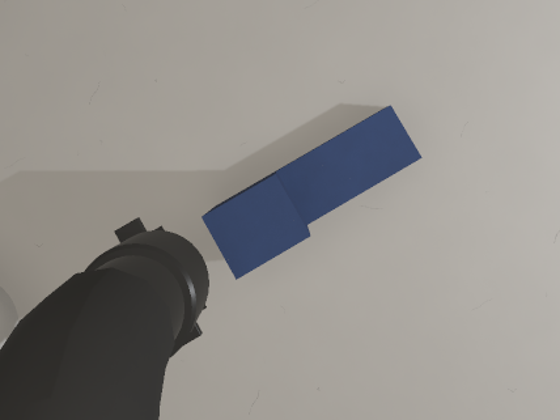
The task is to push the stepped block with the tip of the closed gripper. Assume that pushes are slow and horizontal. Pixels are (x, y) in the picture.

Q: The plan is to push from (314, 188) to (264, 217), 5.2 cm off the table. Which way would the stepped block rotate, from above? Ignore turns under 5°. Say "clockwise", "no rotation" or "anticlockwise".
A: no rotation
